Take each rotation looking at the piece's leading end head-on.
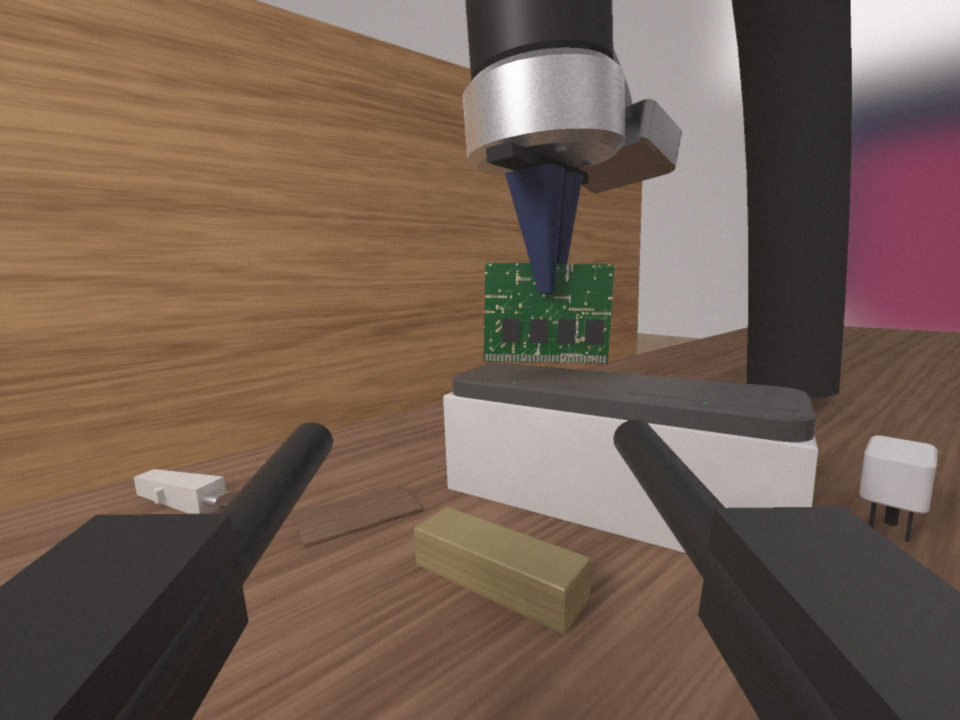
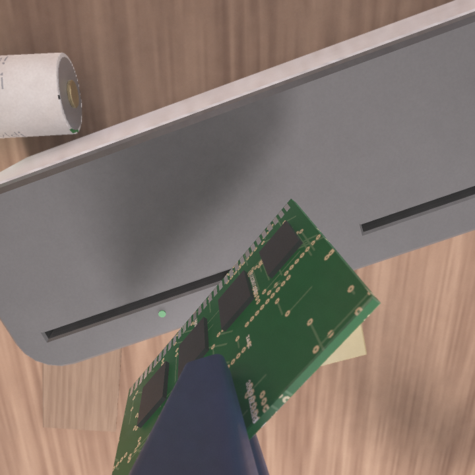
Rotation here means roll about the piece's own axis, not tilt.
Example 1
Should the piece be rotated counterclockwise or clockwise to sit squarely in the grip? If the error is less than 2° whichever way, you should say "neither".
counterclockwise
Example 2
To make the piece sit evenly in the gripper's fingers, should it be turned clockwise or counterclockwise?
counterclockwise
